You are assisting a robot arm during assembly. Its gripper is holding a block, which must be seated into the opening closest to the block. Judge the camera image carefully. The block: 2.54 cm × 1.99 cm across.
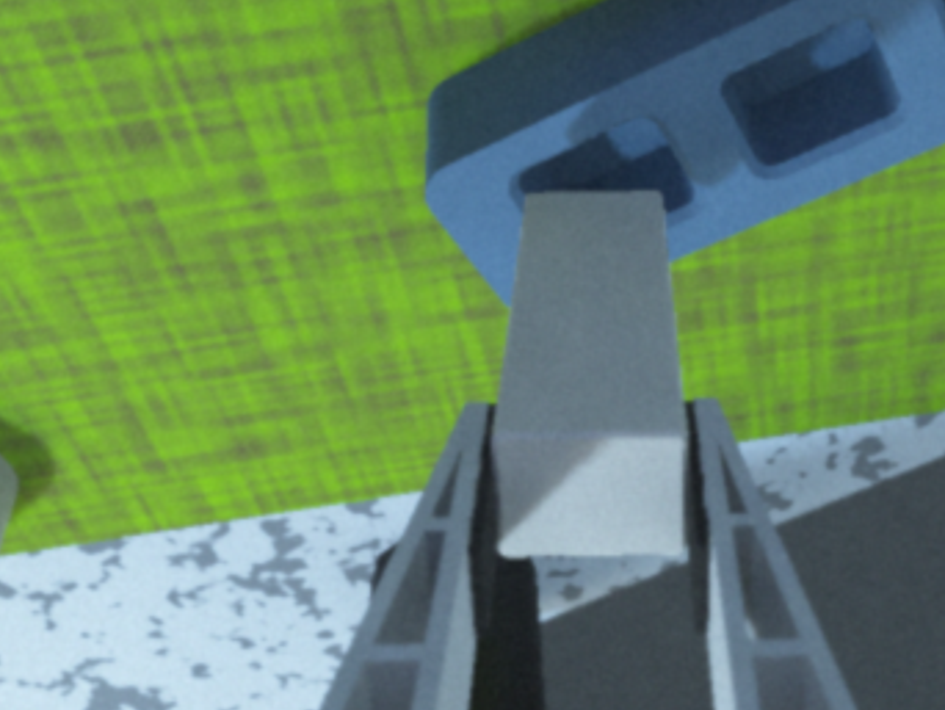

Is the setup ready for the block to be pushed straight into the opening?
No. Tilt the block's tail end 3° to the right and 16° further from the camera, pivoting on its tip. Turn it 27° anticlockwise, as seen from its tail end. Shift the block 3.8 mm to the right and 2.7 mm further from the camera. Then slide it straight in.
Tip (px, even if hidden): [594, 239]
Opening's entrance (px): [608, 193]
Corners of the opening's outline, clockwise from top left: [511, 182], [650, 117], [702, 205], [570, 263]
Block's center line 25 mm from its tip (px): [593, 300]
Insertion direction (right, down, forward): [-0.09, -0.66, 0.75]
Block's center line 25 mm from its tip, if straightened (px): [606, 332]
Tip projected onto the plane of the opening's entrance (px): [587, 185]
